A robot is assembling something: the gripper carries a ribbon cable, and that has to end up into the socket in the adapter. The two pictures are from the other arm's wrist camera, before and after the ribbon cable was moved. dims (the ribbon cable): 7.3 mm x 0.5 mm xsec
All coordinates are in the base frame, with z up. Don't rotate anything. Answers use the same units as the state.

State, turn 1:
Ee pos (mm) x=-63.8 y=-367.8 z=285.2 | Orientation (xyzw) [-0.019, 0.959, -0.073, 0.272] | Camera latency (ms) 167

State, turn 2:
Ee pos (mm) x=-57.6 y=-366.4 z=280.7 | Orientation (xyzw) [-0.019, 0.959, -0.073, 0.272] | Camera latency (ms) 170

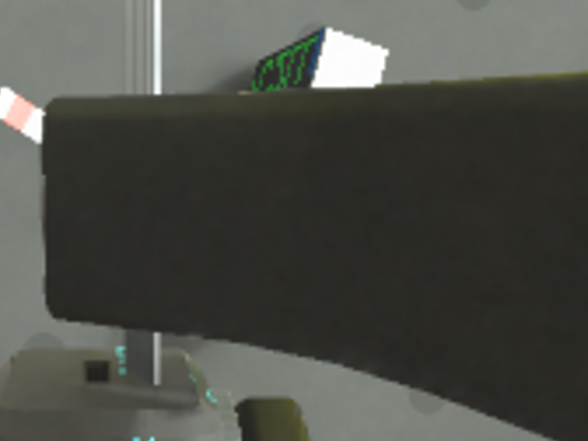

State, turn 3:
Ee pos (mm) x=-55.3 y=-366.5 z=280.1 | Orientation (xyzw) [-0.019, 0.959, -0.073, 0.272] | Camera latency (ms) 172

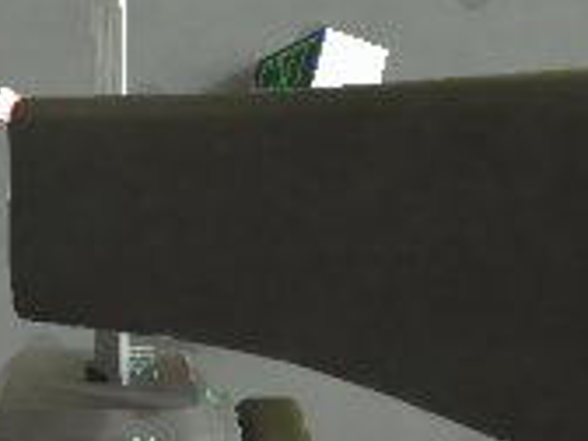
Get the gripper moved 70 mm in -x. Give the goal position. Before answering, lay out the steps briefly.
Now at x=-55.3 y=-366.5 z=280.1
Move by x=-70.0 y=0.0 z=0.0
x: -55.3 - 70.0 = -125.3
y: -366.5 + 0.0 = -366.5
z: 280.1 + 0.0 = 280.1
Final answer: x=-125.3 y=-366.5 z=280.1
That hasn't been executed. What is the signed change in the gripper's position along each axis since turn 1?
x=8.5 y=1.3 z=-5.1
